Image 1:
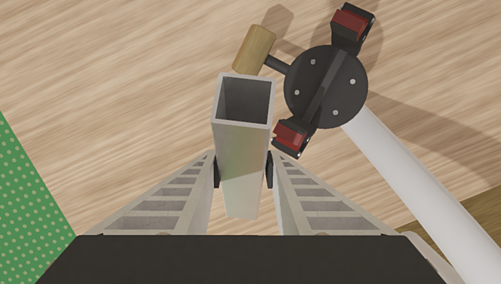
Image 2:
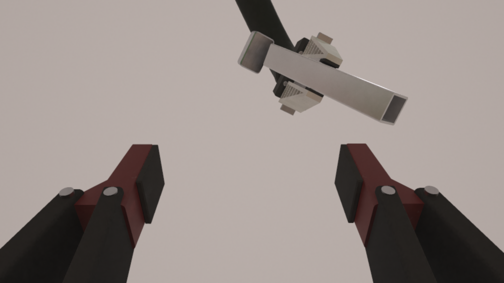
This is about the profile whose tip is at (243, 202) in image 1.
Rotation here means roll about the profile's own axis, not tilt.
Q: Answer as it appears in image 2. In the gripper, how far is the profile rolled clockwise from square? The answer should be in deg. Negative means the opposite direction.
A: -7
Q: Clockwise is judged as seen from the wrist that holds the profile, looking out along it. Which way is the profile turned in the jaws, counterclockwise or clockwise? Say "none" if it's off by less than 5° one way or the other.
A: clockwise
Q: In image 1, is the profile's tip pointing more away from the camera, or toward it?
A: away
